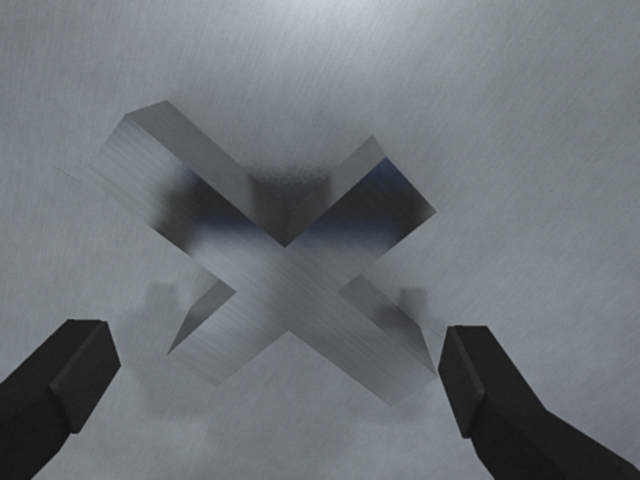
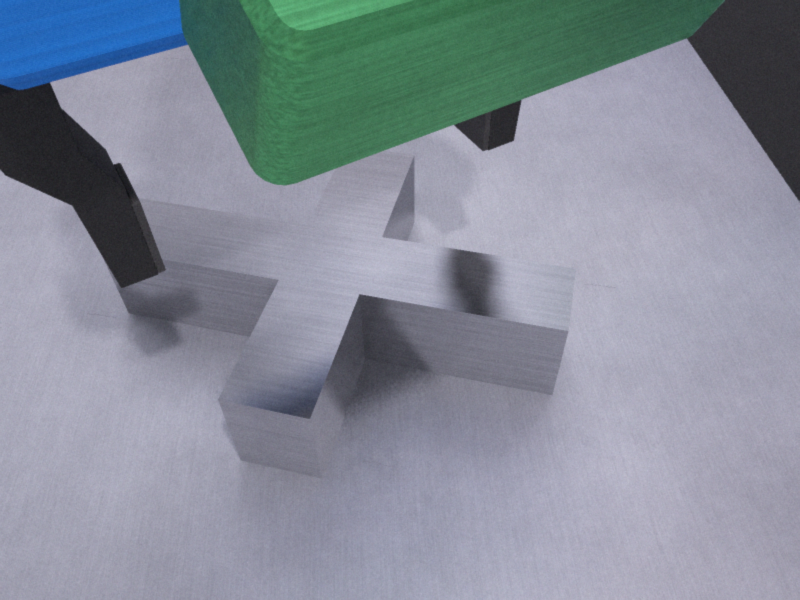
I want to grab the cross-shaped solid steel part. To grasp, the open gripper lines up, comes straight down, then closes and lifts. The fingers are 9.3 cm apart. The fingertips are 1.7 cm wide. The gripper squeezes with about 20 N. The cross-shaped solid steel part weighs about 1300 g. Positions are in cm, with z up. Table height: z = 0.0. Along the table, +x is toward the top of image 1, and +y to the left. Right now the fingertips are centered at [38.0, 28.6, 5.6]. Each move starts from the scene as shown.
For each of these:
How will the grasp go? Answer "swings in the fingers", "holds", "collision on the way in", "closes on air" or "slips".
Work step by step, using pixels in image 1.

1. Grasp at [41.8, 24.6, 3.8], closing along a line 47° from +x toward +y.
Open fingertips: [295, 74] and [512, 289]
Their height above the table: 3.8 cm
Way in: clear.
Between the pads: nothing. They close 0.7 cm short of it.
Answer: closes on air

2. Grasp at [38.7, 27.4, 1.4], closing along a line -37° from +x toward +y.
Open fingertips: [255, 326] and [406, 153]
Their height above the table: 1.4 cm
Way in: a finger hits the cross-shaped solid steel part at [253, 358].
Answer: collision on the way in
